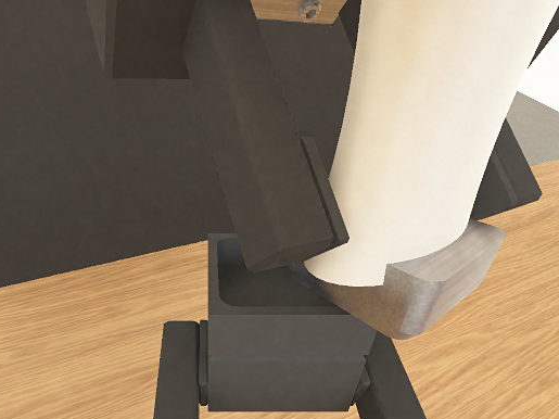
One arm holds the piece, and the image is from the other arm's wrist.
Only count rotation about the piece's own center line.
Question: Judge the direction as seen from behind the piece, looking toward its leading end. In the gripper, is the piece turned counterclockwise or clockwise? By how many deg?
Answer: counterclockwise, 12°
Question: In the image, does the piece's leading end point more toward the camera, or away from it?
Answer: away
